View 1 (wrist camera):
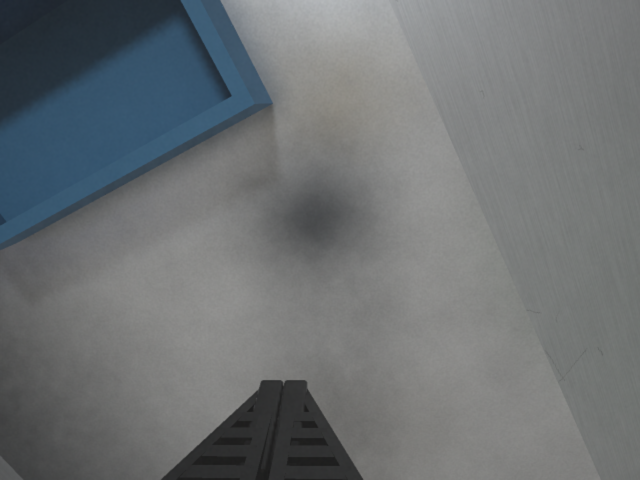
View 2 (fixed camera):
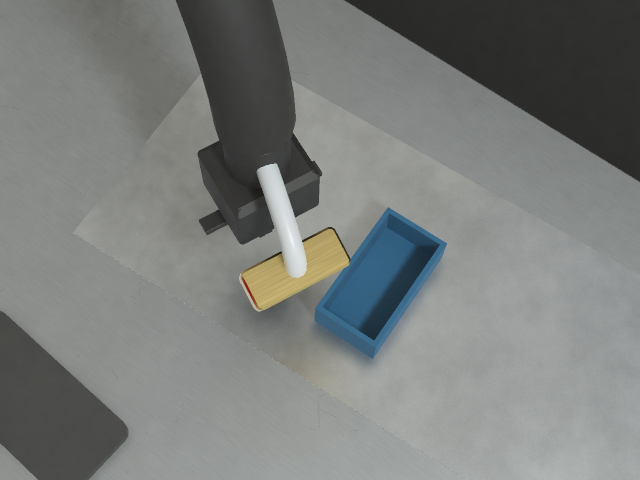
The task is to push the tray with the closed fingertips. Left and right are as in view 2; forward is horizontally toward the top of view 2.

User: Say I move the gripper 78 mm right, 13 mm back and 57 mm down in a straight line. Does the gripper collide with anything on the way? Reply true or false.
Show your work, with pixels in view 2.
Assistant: Path of the gripper's tip: [264, 231] to [361, 274]
Height above the table: 49 mm to -8 mm
After 72 mm, a finger hits the tray at [358, 248].
Answer: true
